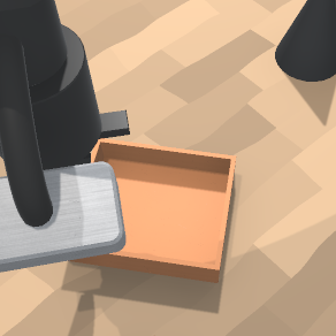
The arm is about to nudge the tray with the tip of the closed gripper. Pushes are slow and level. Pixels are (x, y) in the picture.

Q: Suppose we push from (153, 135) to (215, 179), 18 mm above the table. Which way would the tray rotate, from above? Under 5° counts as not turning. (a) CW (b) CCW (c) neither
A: a
